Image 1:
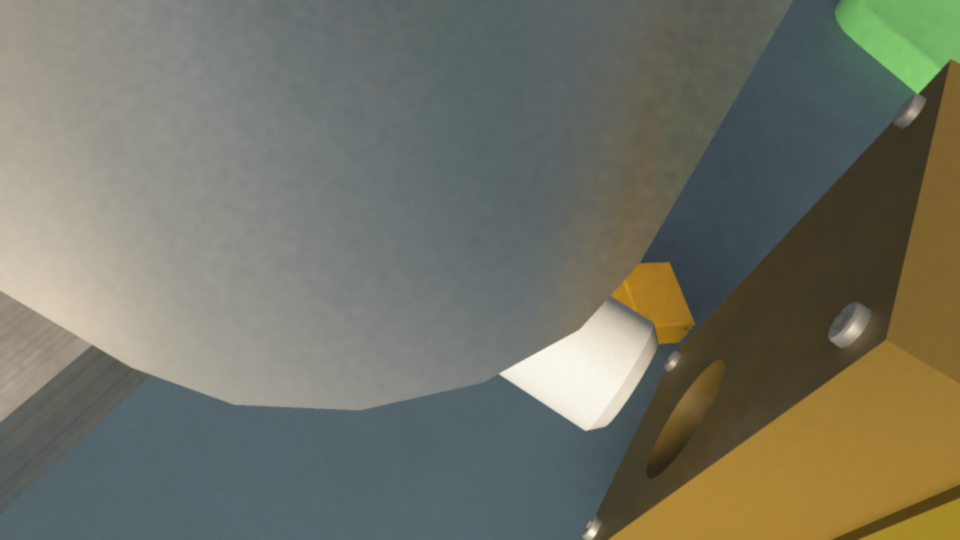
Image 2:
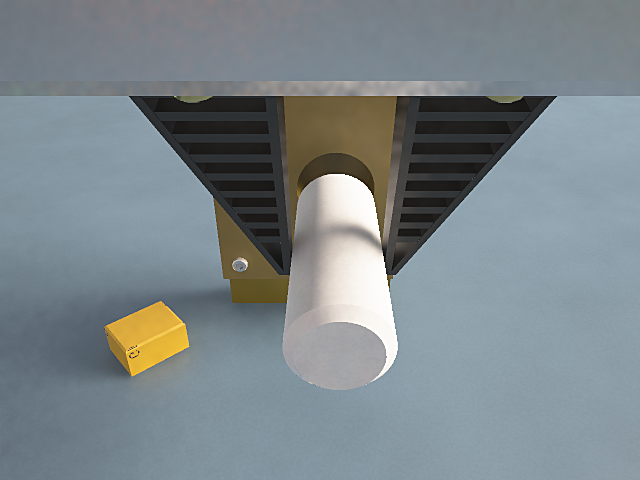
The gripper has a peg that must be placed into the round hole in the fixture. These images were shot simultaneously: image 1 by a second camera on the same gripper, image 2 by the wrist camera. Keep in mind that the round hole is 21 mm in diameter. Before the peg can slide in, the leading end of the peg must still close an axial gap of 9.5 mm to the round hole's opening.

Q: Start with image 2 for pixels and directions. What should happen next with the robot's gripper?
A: It's lined up and straight, so push it straight in.
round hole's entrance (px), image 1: [684, 418]
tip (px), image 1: [630, 383]
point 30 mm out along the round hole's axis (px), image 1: [517, 311]
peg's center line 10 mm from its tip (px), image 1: [574, 347]
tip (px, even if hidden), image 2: [335, 205]
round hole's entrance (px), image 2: [335, 189]
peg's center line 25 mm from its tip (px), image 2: [337, 260]
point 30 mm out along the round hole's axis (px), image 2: [337, 248]
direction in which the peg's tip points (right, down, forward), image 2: [0.00, -0.53, 0.85]
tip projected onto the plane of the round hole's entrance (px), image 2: [335, 189]
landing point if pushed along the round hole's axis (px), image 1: [684, 417]
